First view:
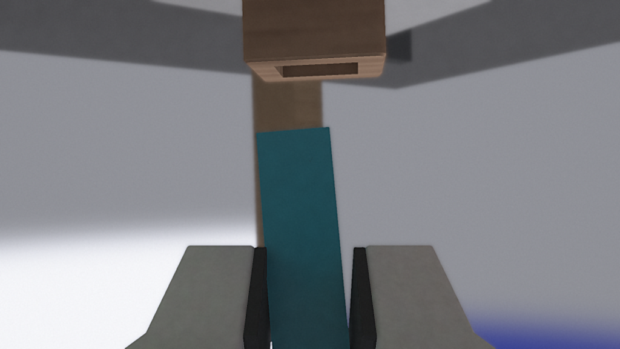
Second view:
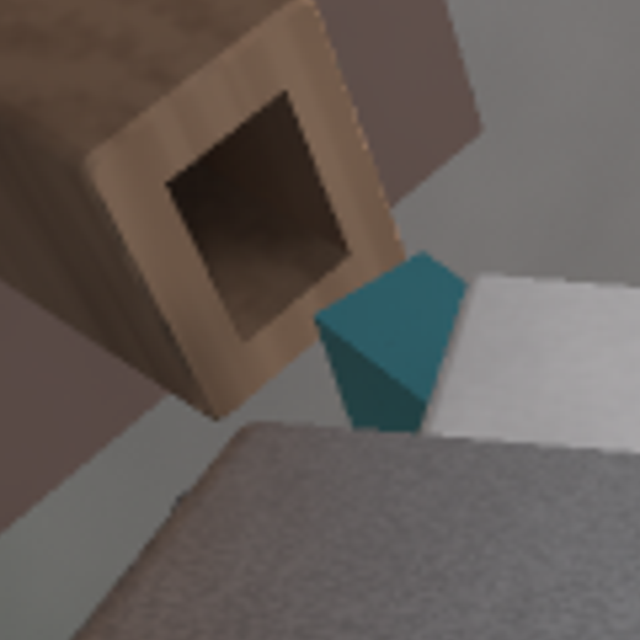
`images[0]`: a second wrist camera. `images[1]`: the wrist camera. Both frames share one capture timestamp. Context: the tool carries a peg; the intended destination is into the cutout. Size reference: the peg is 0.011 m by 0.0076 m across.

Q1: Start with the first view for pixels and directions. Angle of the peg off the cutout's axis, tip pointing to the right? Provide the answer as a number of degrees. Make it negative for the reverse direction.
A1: -3
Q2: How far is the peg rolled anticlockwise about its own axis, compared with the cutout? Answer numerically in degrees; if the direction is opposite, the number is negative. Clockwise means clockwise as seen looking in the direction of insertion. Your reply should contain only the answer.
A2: -5
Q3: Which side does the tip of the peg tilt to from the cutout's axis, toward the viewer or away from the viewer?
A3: Away
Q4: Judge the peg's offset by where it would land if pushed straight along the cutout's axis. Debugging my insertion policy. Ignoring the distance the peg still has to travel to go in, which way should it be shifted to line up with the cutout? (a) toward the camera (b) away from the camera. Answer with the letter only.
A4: b
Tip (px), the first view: [293, 134]
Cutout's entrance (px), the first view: [318, 70]
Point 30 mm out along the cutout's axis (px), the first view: [323, 261]
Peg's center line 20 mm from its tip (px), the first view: [304, 264]
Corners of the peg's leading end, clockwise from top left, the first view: [255, 132], [329, 126], [328, 136], [261, 142]
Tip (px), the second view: [392, 359]
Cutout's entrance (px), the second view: [263, 221]
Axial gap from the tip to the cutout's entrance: 10.0 mm
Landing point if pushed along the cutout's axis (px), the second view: [272, 283]
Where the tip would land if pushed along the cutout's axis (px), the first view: [291, 70]
